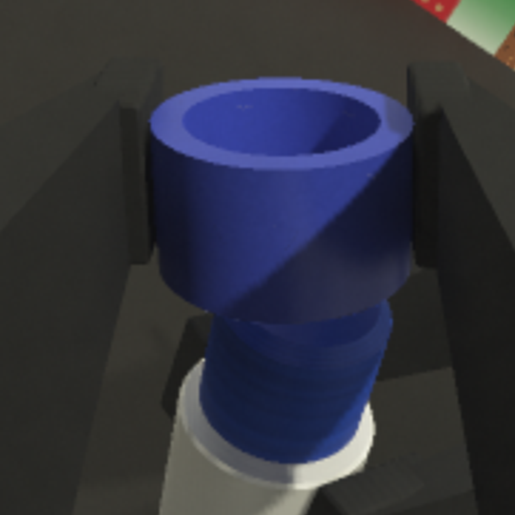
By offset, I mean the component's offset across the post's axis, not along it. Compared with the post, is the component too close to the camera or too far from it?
Too close
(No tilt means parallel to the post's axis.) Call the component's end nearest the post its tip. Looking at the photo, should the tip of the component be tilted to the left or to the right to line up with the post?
To the left.
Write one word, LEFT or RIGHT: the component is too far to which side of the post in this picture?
LEFT
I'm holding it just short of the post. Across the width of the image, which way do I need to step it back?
To the right.
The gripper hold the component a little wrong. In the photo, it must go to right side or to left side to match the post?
Right side
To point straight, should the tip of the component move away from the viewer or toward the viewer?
away
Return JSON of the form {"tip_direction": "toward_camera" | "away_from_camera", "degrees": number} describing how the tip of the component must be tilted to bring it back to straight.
{"tip_direction": "away_from_camera", "degrees": 13}
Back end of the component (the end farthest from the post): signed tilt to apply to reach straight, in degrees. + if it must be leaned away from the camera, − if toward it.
-13°
